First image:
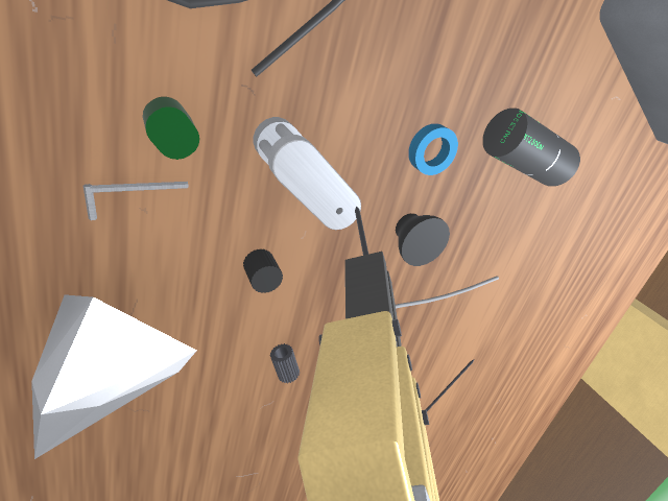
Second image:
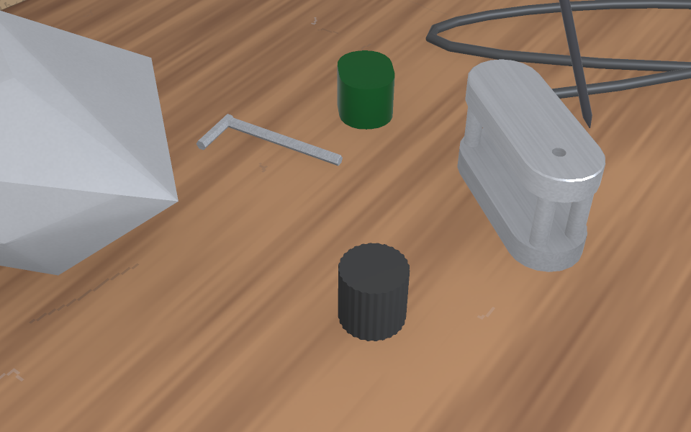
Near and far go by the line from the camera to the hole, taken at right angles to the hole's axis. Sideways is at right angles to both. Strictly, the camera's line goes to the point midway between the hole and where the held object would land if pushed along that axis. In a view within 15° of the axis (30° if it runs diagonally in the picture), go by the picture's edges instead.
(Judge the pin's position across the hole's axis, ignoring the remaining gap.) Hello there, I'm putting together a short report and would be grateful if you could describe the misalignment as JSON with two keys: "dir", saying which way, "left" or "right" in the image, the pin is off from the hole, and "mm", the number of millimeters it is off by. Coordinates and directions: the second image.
{"dir": "right", "mm": 6}
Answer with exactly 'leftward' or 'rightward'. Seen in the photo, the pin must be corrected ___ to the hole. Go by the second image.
leftward
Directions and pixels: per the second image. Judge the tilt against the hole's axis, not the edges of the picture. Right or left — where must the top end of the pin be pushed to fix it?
It must be pushed to the right.
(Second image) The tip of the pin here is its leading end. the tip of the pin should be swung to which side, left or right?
left
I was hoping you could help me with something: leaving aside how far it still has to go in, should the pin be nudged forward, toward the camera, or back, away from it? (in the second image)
forward
